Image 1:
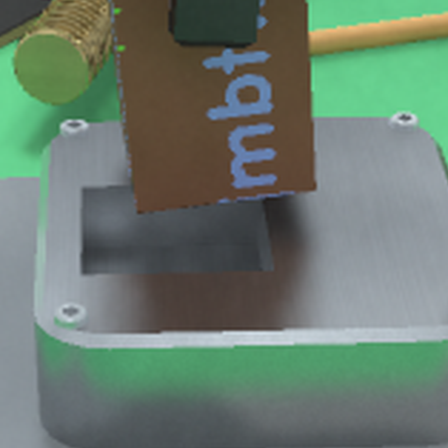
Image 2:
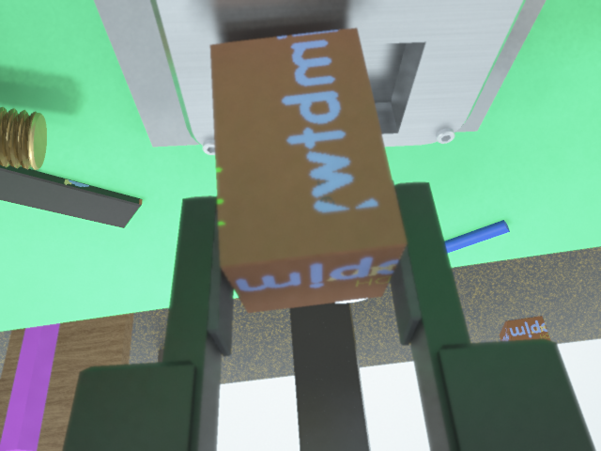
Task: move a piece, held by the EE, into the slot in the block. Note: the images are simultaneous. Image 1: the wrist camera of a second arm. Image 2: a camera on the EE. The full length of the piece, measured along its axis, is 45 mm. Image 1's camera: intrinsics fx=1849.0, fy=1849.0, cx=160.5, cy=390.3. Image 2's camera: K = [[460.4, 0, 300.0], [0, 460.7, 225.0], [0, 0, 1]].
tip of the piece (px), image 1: (216, 161)
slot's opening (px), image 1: (173, 226)
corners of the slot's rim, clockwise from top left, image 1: (81, 186), (259, 182), (274, 270), (80, 274)
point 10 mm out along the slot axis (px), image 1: (173, 167)
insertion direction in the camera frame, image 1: [0.01, 0.84, 0.55]
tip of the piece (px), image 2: (288, 85)
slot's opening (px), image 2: (350, 95)
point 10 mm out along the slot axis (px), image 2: (356, 128)
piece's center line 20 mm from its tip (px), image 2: (298, 165)
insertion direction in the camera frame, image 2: [-0.08, -0.87, 0.49]
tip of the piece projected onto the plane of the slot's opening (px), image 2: (286, 73)
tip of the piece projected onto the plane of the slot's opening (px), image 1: (215, 182)
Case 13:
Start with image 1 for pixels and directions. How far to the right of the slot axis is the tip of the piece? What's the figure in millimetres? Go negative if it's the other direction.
6.5
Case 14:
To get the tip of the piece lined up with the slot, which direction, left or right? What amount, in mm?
6.5 mm left
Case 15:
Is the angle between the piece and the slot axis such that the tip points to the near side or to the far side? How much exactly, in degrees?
2° to the far side
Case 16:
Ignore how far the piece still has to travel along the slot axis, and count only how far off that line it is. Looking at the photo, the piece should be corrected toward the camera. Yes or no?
Yes
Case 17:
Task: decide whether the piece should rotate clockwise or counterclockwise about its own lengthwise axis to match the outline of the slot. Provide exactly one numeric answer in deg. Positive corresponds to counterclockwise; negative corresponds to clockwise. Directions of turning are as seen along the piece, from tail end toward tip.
-4
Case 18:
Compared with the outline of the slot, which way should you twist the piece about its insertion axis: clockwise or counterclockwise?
Twist it clockwise.
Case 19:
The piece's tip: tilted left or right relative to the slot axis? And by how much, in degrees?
5° right
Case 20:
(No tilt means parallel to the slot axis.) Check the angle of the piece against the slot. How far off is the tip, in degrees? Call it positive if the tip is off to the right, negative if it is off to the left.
+5°
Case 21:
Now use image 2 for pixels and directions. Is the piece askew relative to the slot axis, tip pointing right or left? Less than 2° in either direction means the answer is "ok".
ok
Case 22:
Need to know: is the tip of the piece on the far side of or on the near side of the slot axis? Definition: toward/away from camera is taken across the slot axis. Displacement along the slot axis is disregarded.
near side
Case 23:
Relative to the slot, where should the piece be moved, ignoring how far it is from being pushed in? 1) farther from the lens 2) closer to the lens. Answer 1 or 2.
1
